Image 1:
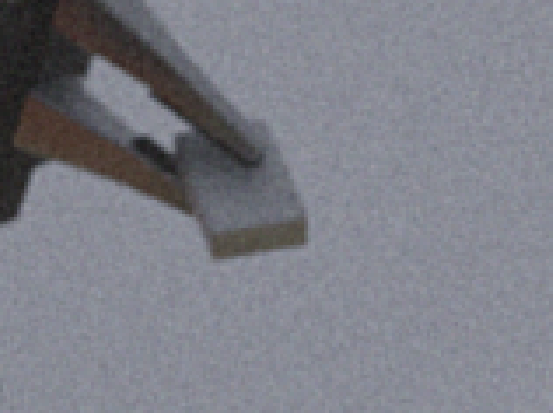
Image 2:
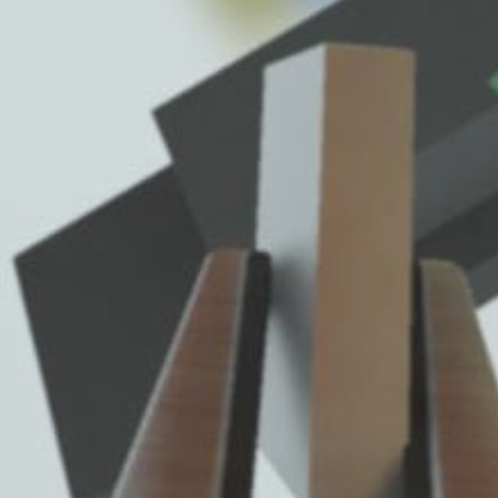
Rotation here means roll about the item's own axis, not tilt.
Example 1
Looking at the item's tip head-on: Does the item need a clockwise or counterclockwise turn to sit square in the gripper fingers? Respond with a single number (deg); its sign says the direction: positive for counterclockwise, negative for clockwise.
-18

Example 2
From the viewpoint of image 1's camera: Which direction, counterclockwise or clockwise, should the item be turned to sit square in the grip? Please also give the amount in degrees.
18° clockwise

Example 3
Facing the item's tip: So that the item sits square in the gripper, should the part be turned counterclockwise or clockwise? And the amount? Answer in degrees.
18° clockwise

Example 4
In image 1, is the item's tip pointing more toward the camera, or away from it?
toward

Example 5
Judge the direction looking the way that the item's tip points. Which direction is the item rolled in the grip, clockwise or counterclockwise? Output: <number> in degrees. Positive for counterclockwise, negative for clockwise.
-18
